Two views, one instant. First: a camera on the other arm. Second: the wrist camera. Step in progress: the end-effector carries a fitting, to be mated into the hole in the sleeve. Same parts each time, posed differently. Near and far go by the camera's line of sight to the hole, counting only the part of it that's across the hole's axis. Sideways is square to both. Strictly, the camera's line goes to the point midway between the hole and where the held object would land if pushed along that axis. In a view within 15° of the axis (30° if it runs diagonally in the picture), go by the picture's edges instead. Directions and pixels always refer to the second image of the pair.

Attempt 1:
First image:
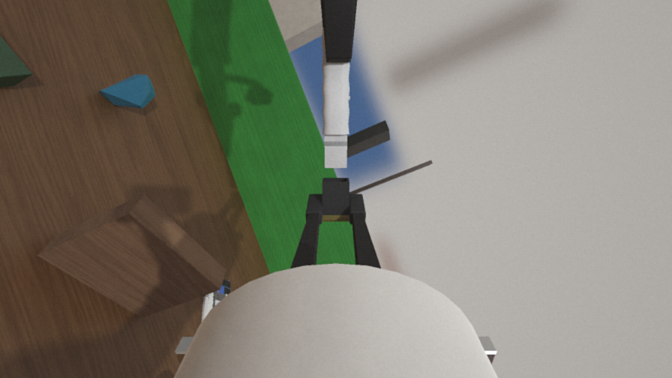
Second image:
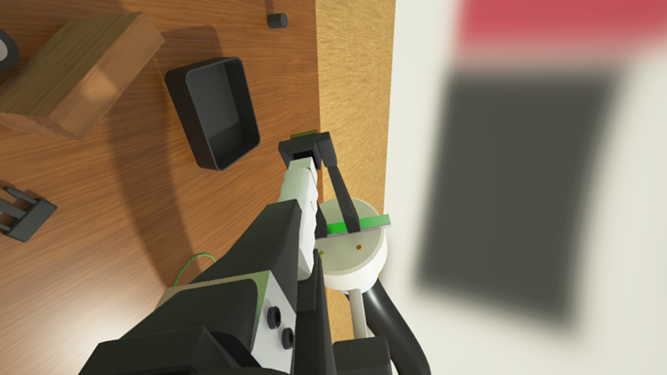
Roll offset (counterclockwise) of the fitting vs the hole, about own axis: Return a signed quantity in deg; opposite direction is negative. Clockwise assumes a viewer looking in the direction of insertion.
0

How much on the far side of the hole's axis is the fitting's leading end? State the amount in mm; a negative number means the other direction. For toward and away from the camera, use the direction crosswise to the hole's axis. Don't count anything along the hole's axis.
0

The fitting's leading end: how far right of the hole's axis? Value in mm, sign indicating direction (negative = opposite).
0

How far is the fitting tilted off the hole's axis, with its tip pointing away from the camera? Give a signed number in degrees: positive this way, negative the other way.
0

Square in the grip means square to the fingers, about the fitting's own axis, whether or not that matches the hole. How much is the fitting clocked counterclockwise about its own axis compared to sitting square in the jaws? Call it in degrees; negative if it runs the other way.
-1
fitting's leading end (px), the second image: (304,167)
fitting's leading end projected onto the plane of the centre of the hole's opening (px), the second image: (305,161)

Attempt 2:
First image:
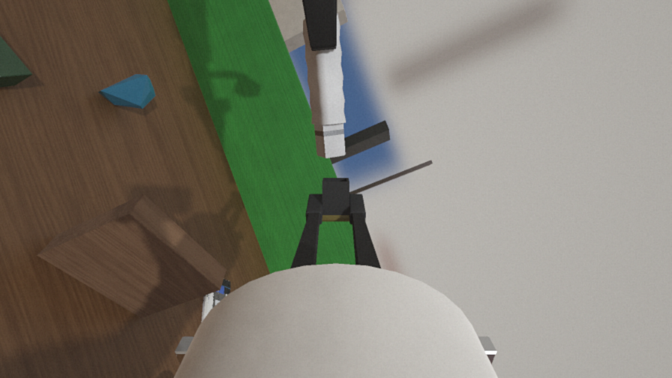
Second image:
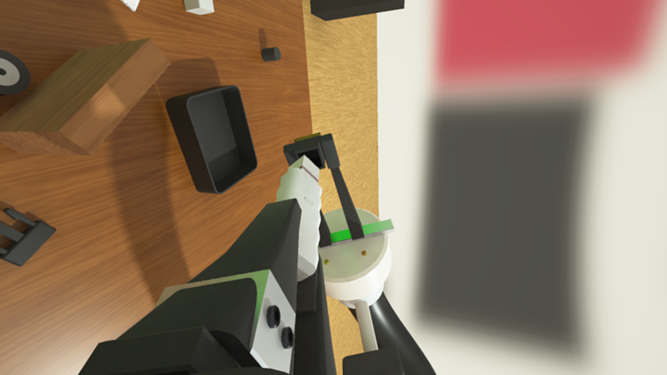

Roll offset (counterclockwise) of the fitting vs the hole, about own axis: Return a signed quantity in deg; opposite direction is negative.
+26

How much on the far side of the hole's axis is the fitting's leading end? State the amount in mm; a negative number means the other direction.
-1

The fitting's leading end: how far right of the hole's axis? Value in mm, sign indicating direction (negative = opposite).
-3

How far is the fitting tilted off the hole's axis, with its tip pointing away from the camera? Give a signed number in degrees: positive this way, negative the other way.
-7

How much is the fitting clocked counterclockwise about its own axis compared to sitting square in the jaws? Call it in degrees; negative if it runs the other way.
+26
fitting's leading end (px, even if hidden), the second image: (304,167)
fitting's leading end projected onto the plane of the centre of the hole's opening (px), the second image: (304,158)

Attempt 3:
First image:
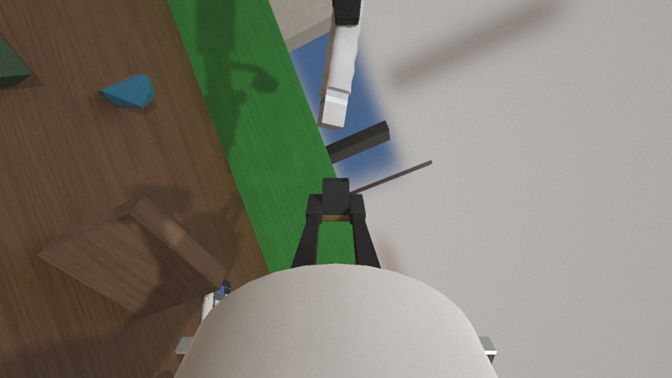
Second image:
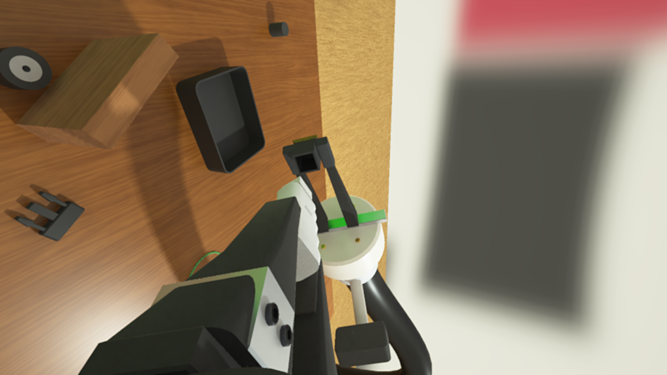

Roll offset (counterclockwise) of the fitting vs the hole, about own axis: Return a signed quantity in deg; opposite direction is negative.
+16

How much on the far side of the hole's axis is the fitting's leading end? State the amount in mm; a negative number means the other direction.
+1

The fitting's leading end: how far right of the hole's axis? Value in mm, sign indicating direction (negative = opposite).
-3

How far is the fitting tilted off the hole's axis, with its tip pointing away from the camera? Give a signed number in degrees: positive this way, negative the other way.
+14

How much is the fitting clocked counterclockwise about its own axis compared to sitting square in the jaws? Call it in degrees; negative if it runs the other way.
+15
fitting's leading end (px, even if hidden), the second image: (297,189)
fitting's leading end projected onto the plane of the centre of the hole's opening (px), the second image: (301,164)

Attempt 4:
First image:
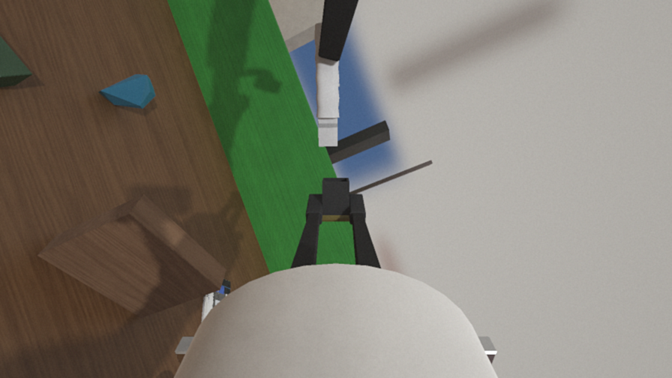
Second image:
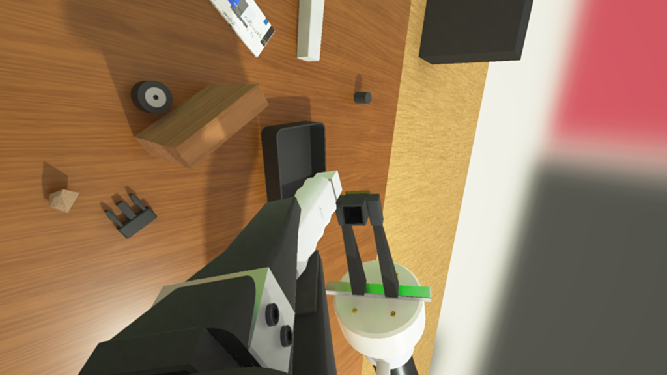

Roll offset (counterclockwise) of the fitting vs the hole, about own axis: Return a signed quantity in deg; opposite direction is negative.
+3

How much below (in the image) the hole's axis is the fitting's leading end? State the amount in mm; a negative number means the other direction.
-31

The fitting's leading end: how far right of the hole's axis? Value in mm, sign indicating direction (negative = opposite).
-11

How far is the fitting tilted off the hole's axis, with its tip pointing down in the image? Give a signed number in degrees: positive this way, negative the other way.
-5

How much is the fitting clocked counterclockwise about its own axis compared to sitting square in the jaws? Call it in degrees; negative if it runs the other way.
+2
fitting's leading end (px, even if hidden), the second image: (329,181)
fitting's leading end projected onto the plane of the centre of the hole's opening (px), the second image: (338,171)

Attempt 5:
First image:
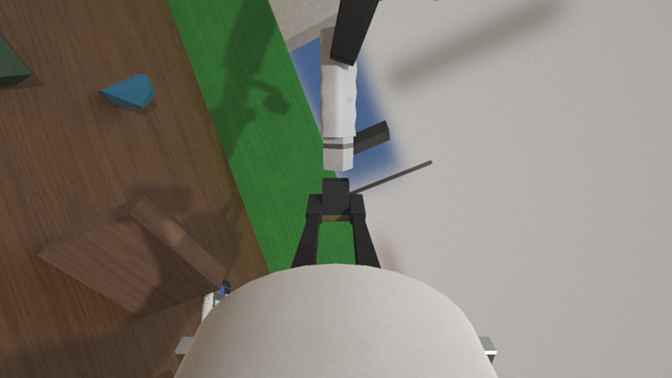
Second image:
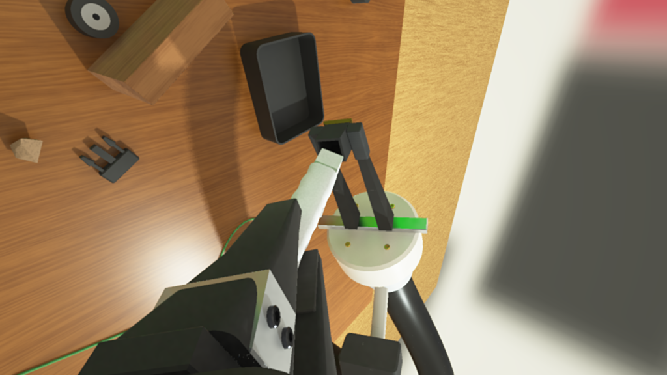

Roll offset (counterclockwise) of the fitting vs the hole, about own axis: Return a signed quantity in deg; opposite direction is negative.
-29

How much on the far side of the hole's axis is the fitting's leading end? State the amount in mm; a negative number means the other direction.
+1

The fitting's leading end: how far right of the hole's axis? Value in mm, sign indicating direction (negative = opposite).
+3

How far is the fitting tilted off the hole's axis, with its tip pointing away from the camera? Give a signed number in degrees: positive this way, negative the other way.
-2

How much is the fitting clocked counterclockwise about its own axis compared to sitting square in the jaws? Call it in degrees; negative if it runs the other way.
-30
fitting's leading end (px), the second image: (330,160)
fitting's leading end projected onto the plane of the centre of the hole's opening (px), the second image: (333,154)
